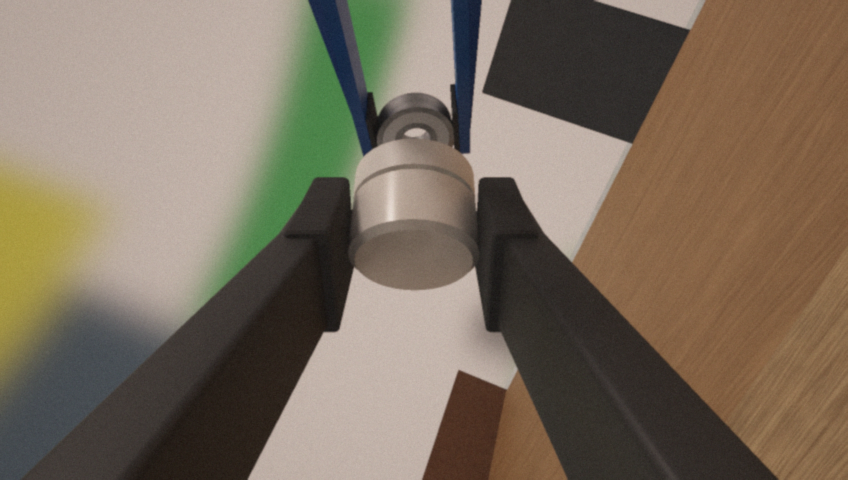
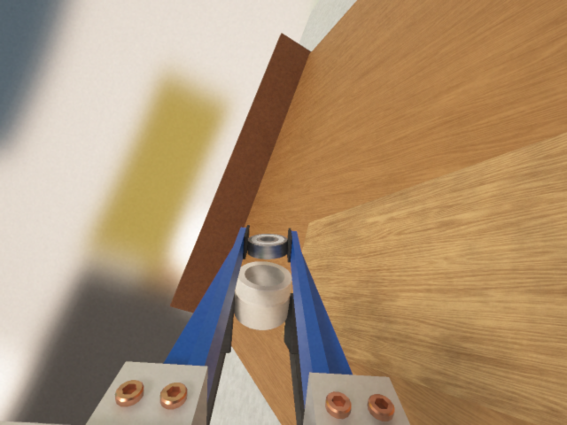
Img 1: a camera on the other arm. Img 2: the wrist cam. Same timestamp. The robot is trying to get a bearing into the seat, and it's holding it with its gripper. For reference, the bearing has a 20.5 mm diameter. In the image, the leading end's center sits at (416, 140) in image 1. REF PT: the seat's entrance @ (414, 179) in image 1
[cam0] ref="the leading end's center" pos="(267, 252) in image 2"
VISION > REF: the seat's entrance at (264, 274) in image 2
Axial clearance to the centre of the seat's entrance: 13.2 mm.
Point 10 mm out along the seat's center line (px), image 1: (415, 149)
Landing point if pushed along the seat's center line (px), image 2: (265, 274)
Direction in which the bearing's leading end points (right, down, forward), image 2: [-0.01, 0.98, 0.18]
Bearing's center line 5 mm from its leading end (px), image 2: (267, 242)

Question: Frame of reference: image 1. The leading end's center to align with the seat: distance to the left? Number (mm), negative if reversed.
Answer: 0

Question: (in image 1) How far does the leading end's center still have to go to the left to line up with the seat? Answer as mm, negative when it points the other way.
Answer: 0

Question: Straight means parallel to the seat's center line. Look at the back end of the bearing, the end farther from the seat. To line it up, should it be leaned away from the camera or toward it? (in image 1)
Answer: Toward it

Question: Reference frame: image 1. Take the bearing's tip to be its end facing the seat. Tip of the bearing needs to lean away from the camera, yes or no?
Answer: Yes
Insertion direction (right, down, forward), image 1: [0.00, 0.84, -0.55]

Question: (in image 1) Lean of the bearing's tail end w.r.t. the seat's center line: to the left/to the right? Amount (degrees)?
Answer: Left, 5°

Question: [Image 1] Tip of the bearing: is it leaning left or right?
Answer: Right.
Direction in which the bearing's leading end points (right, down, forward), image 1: [0.09, 0.75, -0.66]
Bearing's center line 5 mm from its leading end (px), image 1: (414, 129)
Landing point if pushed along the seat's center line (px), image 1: (415, 179)

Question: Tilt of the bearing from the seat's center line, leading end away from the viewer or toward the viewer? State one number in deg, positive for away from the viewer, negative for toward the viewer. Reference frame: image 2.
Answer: -7

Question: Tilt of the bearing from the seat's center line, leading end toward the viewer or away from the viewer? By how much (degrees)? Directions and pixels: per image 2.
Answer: Toward, 7°

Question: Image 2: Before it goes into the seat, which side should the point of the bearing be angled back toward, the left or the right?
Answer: It should be angled back toward the left.

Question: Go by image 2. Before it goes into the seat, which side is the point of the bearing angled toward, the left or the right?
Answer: It's angled toward the right.
